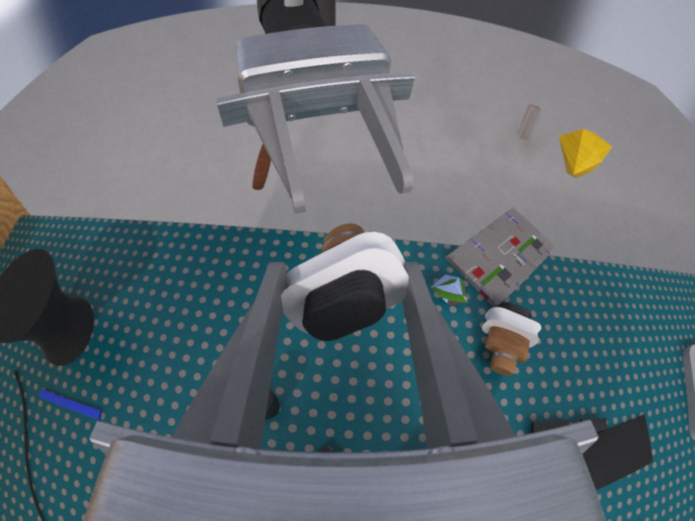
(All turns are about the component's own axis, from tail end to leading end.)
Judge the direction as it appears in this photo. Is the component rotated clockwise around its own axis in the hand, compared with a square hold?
no
